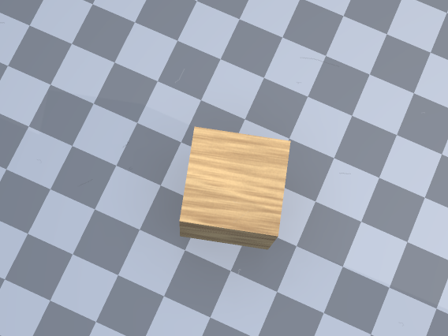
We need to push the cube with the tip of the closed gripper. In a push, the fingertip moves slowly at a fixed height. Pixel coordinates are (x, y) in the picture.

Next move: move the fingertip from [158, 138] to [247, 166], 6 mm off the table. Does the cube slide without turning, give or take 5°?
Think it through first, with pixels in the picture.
In the picture, it goes mostly right.
The center of mass is at [232, 190]. Projected to the push's height, it's at [230, 197].
The push's line passes above the center of mass.
Pushing right, above the center of mass, turns it clockwise.
Answer: No
